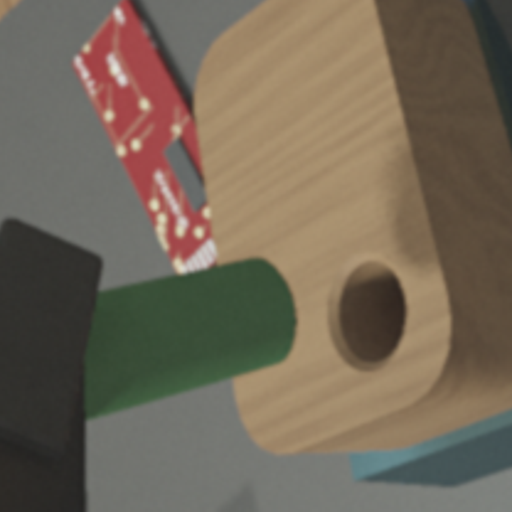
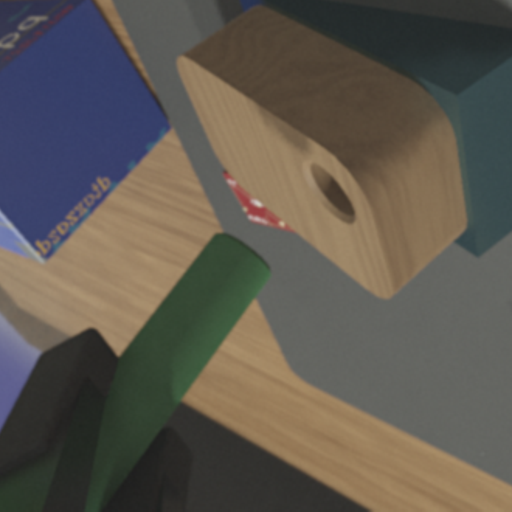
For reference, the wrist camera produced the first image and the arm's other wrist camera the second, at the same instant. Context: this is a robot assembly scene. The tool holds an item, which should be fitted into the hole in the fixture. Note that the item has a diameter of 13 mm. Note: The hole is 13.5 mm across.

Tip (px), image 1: (268, 309)
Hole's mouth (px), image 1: (365, 310)
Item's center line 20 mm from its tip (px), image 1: (128, 345)
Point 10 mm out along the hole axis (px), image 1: (311, 307)
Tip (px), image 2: (244, 251)
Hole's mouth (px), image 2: (328, 192)
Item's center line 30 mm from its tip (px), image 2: (139, 392)
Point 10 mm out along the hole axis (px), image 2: (290, 222)
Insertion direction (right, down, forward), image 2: [0.75, -0.57, 0.34]
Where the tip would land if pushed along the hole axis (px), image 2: (331, 182)
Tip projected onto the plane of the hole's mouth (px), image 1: (391, 316)

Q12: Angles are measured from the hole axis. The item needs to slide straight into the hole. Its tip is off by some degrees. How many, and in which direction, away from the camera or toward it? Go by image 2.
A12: 2 degrees, away from the camera.

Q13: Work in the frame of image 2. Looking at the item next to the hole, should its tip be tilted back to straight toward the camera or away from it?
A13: Its tip should be tilted back toward the camera.

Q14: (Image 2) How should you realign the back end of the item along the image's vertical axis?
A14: Tilt it up

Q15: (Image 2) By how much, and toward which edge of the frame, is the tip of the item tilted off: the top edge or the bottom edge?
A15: 14° toward the top edge

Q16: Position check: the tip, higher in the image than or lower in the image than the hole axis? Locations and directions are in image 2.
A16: Higher

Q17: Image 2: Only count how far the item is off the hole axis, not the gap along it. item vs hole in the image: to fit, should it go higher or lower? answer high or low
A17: low

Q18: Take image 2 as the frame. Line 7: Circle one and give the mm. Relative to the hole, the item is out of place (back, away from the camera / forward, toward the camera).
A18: Forward, toward the camera, 5 mm
